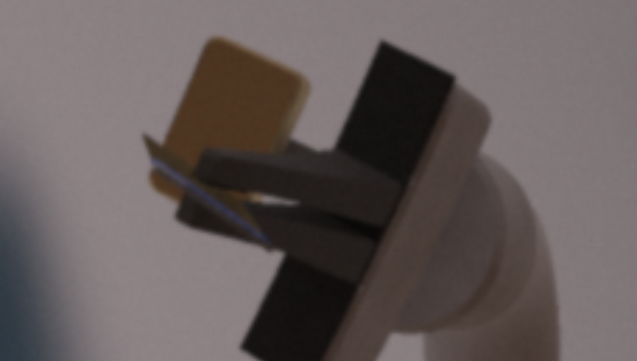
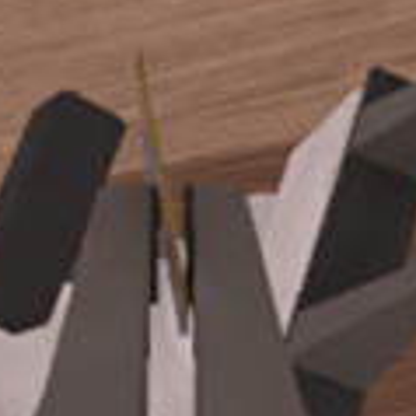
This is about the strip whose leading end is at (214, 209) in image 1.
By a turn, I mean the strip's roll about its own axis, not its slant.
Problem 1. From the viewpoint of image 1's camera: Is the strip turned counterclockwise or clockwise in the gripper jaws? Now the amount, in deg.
Clockwise, 11°
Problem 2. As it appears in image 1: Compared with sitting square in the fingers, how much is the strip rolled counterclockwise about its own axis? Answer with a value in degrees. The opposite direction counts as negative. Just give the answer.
-11
